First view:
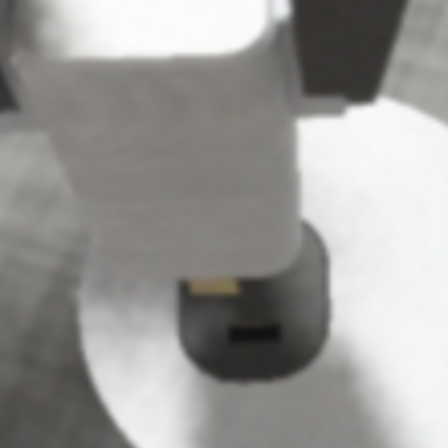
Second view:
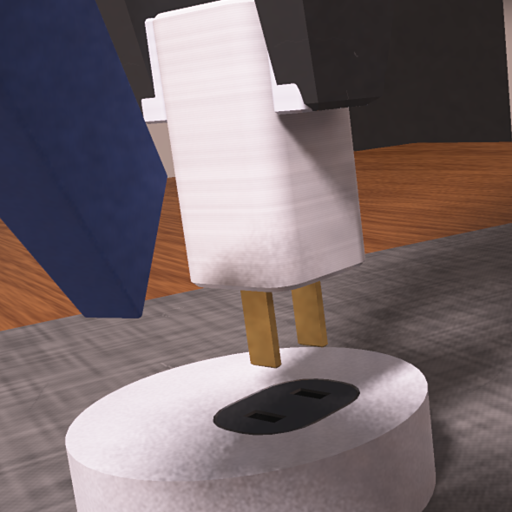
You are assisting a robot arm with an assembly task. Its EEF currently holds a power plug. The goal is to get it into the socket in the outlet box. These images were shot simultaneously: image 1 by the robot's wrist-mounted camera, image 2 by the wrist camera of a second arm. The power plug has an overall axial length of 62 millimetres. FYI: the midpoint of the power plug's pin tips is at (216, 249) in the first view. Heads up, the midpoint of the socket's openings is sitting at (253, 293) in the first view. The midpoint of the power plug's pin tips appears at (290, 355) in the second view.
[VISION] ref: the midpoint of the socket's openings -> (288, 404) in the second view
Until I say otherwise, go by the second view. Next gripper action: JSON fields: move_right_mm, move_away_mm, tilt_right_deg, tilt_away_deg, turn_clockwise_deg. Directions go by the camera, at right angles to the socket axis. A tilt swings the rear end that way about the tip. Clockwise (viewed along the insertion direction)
{"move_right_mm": -1.5, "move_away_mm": 4.5, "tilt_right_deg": 0, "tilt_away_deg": 0, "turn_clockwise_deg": 0}
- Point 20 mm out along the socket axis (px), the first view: (239, 231)
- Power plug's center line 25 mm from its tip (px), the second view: (273, 222)
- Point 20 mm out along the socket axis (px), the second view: (275, 303)
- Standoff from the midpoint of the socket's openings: 10.9 mm
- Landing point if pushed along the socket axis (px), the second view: (297, 411)
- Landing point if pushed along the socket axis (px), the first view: (225, 281)
